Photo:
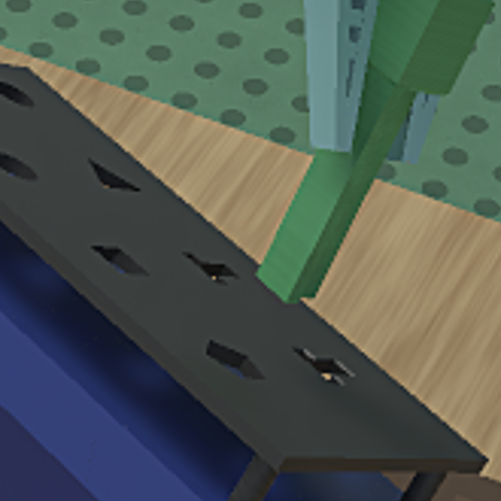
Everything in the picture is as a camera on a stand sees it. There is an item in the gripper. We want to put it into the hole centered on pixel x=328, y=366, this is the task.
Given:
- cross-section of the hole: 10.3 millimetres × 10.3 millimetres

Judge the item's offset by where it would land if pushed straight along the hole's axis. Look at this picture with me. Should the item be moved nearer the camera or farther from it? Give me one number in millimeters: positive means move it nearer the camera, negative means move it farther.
-9.7 mm
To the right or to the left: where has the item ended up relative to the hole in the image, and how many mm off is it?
To the left, 13.1 mm
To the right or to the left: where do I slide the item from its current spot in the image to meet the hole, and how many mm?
To the right, 13.1 mm
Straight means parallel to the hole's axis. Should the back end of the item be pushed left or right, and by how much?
Right, 4°
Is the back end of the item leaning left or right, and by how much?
Left, 4°
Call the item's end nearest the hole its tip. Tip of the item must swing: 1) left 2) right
1
